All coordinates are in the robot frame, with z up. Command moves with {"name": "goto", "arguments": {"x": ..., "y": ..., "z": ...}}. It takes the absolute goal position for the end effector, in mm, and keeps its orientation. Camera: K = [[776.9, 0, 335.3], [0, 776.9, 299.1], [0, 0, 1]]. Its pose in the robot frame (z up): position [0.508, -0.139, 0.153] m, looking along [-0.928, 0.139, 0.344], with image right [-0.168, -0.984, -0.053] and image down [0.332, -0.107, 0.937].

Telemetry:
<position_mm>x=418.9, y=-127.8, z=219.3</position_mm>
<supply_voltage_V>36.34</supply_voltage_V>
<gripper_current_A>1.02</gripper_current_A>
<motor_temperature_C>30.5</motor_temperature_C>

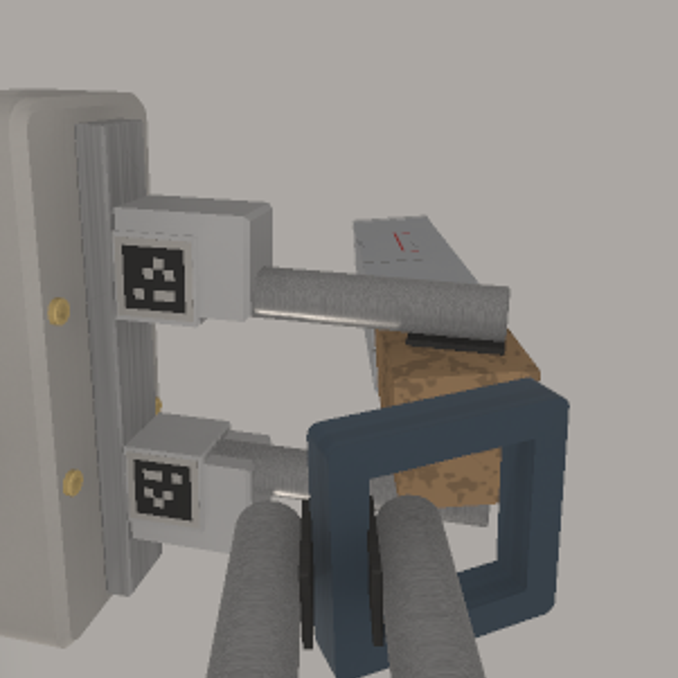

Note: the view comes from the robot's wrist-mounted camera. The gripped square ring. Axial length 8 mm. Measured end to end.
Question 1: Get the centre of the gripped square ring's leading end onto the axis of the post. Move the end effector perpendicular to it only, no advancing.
{"name": "goto", "arguments": {"x": 417.1, "y": -137.2, "z": 218.1}}
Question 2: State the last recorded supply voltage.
36.34 V
